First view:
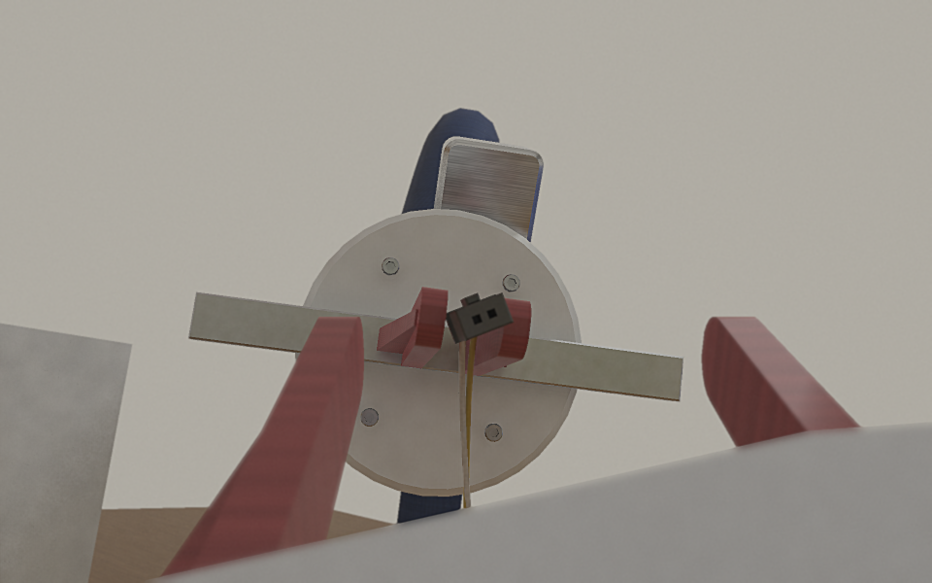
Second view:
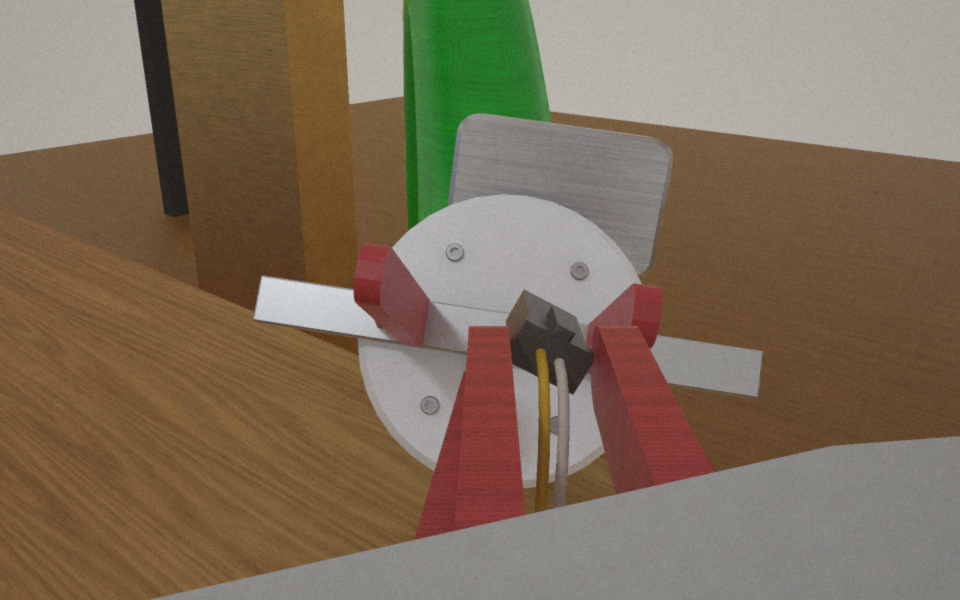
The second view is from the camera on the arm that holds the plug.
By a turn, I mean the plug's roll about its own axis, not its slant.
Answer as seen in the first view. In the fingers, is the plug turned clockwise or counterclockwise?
counterclockwise
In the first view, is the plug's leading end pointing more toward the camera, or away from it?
toward
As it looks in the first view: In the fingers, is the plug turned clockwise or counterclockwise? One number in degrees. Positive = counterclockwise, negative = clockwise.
28.5
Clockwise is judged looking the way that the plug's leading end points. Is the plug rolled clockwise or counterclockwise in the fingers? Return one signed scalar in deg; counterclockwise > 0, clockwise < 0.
-28.5
